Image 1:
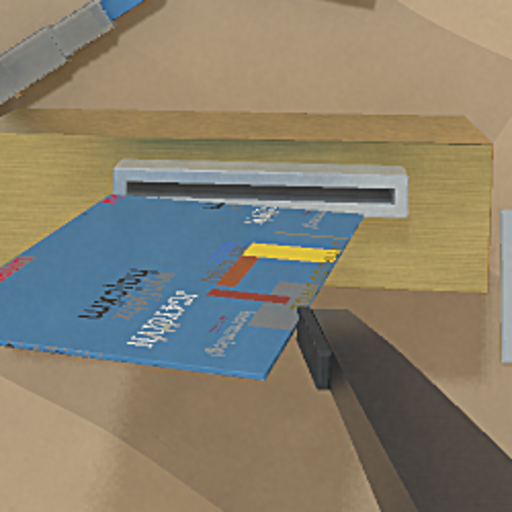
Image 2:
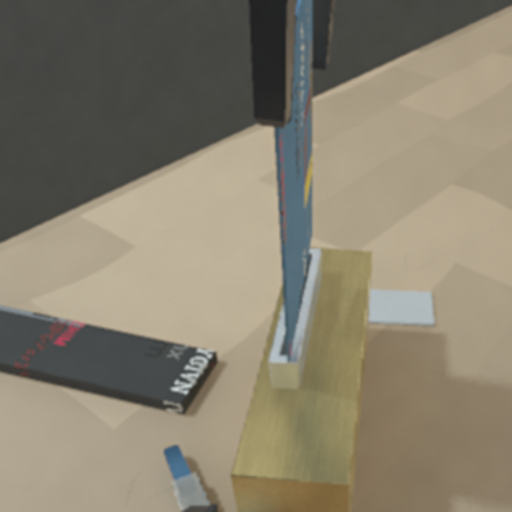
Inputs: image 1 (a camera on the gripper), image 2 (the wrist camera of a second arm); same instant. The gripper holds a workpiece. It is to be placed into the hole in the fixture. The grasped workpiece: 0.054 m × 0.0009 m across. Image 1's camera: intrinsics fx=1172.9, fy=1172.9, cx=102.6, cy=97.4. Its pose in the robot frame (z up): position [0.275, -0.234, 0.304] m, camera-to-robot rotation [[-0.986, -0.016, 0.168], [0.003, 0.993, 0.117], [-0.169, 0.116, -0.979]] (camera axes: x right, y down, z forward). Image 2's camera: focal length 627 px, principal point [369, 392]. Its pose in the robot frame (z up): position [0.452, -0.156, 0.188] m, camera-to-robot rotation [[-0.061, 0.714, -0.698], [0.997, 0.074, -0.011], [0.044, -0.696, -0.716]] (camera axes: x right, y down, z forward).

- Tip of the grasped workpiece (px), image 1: [232, 205]
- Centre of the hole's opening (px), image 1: [257, 192]
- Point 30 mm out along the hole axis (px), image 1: [250, 224]
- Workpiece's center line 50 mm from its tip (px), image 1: [156, 277]
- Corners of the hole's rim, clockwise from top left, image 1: [125, 181], [394, 189], [394, 204], [125, 196]
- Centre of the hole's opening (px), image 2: [297, 298]
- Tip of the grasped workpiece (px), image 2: [300, 295]
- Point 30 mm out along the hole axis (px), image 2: [293, 219]
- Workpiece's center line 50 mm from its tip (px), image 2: [297, 165]
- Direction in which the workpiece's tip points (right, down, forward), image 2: [-0.08, 0.54, 0.84]
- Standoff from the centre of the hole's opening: 0.0054 m
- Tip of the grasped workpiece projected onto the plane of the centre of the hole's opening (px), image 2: [301, 308]
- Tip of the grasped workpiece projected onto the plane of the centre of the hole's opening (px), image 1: [233, 200]
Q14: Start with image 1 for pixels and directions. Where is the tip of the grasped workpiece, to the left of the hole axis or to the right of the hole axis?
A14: Left
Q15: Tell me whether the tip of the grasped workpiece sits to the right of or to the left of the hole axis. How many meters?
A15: Left, 0.0050 m
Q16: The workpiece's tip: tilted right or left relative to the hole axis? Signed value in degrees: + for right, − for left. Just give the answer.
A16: 11
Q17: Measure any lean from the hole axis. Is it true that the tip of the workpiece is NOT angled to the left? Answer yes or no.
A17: yes
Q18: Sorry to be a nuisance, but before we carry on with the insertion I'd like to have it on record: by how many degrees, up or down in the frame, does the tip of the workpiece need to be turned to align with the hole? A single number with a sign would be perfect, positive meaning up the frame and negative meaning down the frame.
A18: -3°
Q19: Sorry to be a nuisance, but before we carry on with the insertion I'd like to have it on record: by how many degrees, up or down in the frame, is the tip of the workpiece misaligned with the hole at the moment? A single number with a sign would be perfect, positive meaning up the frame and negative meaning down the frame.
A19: +3°
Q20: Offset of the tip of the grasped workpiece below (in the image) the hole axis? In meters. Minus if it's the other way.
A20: 0.0018
